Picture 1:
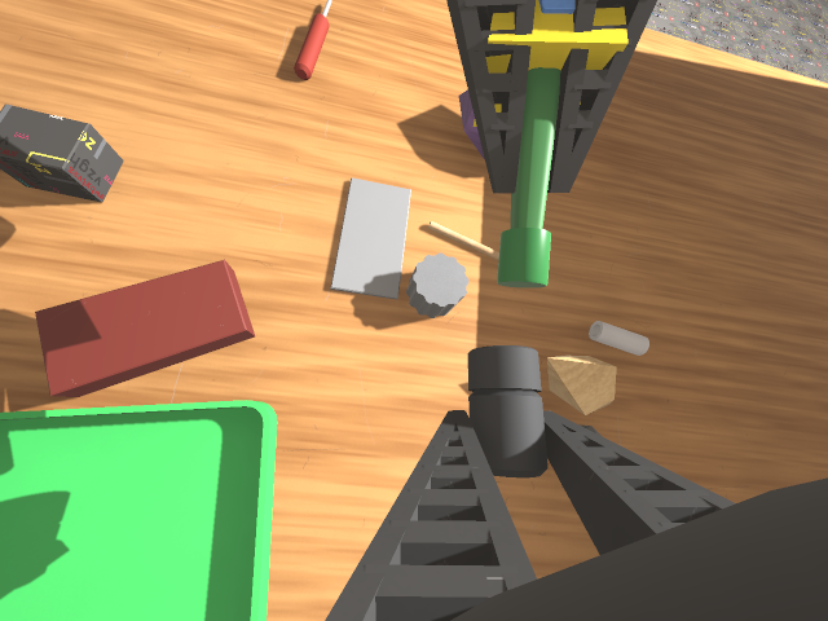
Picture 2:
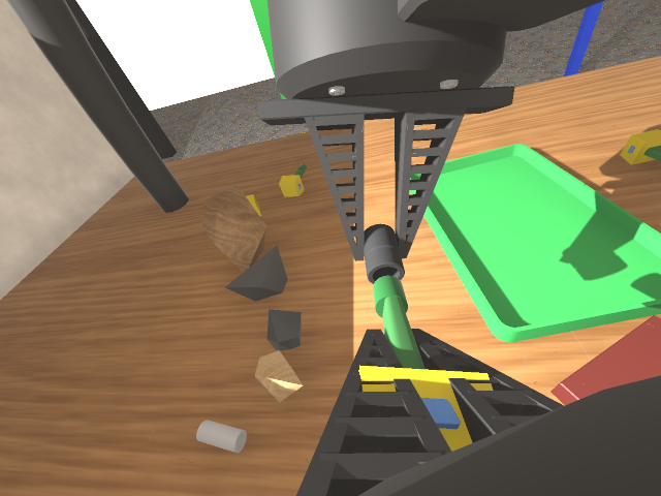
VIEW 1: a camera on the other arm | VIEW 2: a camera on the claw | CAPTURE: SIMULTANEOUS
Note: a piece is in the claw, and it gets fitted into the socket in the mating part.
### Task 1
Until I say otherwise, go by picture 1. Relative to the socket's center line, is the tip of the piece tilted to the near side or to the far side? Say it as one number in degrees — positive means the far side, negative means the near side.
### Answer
14
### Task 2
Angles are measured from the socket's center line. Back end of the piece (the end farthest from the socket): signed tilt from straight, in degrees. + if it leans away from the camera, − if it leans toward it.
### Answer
-14°
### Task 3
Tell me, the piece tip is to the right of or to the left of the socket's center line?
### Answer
Right
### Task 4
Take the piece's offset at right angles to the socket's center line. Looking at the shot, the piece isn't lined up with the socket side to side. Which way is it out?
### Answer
Right
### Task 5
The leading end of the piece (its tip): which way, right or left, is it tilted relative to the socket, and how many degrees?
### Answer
Left, 7°
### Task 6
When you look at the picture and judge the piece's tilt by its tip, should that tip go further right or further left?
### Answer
The tip should go further right.
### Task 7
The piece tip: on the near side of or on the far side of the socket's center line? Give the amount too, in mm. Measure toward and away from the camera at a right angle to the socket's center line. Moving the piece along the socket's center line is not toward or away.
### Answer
8 mm to the near side
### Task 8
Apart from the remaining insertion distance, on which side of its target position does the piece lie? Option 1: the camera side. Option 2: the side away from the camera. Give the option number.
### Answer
1
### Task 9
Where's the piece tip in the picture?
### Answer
[521, 285]
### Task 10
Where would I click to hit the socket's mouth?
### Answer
[501, 351]
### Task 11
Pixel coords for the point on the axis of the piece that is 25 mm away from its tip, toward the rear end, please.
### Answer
[530, 164]
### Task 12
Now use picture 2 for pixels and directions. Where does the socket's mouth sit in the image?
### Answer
[386, 275]
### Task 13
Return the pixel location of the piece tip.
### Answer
[387, 286]
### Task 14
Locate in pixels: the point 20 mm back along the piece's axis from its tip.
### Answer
[396, 332]
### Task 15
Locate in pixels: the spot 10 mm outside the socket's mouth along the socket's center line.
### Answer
[390, 296]
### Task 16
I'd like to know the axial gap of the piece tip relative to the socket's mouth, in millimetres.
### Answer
12
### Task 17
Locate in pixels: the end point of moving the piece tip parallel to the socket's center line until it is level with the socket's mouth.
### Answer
[382, 260]
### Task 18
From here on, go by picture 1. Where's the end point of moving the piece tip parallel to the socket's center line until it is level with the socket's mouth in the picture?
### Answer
[526, 343]
